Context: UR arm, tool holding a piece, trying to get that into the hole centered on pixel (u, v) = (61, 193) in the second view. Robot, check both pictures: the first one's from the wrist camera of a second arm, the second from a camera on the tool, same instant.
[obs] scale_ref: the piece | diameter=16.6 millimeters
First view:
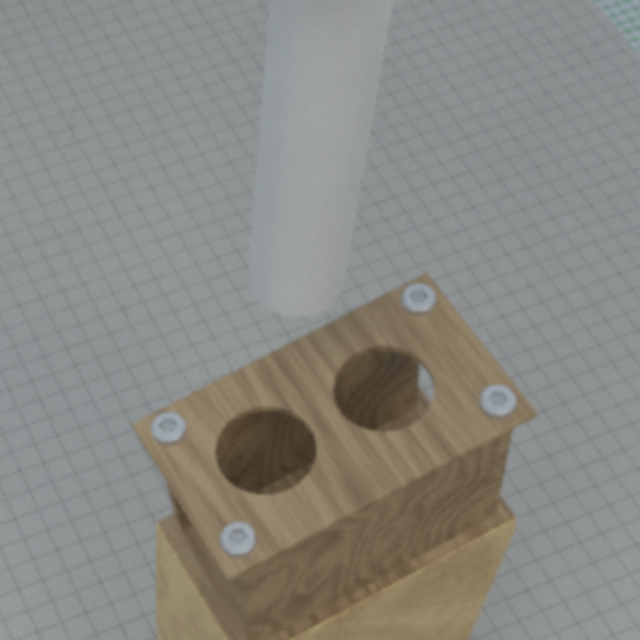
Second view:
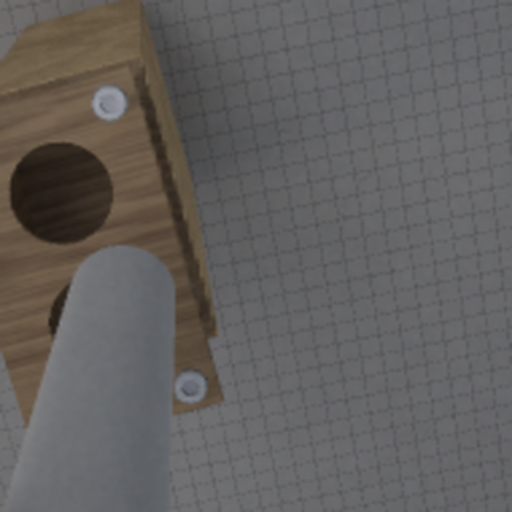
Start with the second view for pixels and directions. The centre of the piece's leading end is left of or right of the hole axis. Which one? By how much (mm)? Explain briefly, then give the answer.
Leading end at [123, 292], hole at [61, 193]
Gap along the axis ≈ 31.7 mm
Pushed straight in, it lands at [131, 248]
Its miss has a component of 70.0 px right
Scale that way ≈ 5.34 px/mm
Offset = 70.0 / 5.34 = 13.1 mm
Answer: 13.1 mm right
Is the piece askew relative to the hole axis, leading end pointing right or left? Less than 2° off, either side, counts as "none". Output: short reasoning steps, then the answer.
Leading end at [123, 292]
50 mm back along its center line: [95, 460]
If it were straight, that would be at [100, 413]
The difference has a component of 5.4 px left
At about 9.06 px/mm, that's 5.4 / 9.06 = 0.6 mm
Its rear end leans asin(0.6 / 50) = 1° that way, so its leading end points right
Answer: none
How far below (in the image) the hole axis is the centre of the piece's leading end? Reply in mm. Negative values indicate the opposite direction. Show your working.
Leading end at [123, 292], hole at [61, 193]
Gap along the axis ≈ 31.7 mm
Pushed straight in, it lands at [131, 248]
Its miss has a component of 54.7 px down in the image
Scale that way ≈ 5.23 px/mm
Offset = 54.7 / 5.23 = 10.5 mm
Answer: +10.5
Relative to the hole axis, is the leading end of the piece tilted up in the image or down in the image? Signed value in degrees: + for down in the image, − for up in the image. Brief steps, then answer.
Leading end at [123, 292]
50 mm back along its center line: [95, 460]
If it were straight, that would be at [100, 413]
The difference has a component of 48.4 px down in the image
At about 8.52 px/mm, that's 48.4 / 8.52 = 5.7 mm
Its rear end leans asin(5.7 / 50) = 7° that way, so its leading end points up in the image
Answer: -7
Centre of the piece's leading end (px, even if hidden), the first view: [295, 281]
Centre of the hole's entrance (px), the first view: [265, 449]
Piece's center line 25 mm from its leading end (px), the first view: [307, 184]
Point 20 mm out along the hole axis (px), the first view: [259, 393]
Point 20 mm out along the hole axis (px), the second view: [47, 214]
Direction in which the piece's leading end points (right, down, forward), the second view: [0.00, -0.30, 0.95]
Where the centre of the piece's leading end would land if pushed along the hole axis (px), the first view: [301, 380]
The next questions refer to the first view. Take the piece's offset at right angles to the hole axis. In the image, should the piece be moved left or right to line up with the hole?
Left
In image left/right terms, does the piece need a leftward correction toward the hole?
Yes
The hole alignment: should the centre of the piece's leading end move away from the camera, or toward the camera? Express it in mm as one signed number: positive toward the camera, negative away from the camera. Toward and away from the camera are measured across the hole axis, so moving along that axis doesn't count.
+14.8
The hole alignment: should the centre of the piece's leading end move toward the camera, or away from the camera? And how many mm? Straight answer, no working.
14.8 mm toward
